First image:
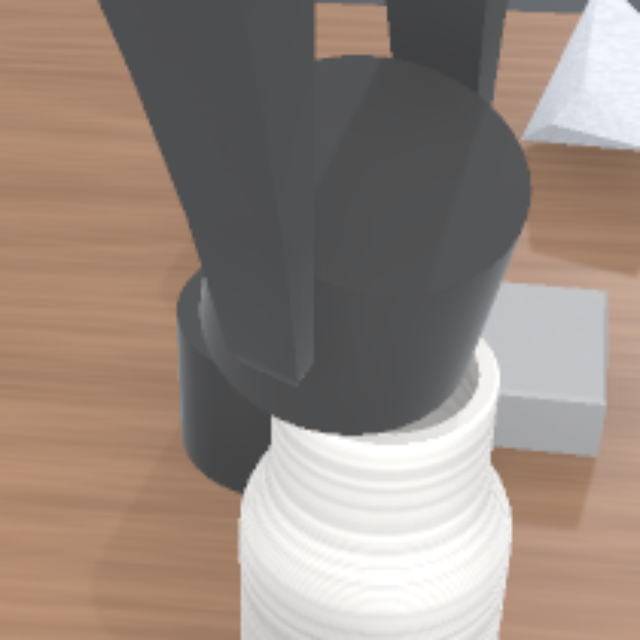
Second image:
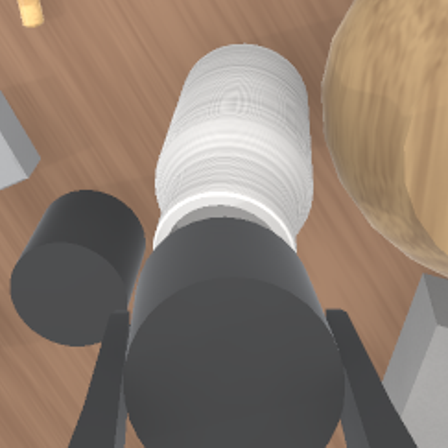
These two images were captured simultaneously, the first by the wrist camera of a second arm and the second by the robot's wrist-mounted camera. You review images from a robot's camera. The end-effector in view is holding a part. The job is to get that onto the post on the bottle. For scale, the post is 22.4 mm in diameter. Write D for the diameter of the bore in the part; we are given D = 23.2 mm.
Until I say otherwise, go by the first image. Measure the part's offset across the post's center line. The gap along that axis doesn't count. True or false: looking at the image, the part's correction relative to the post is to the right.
True
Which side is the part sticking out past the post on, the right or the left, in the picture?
left
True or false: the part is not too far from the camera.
False
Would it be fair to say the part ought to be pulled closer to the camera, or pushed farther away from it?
pulled
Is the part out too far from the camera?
Yes
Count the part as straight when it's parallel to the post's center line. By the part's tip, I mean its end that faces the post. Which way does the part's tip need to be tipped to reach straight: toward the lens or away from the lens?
Toward the lens, by 14°.
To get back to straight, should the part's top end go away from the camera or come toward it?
Away
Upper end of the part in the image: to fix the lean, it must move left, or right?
left
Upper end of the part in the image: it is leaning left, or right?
right
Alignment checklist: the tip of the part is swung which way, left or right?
left
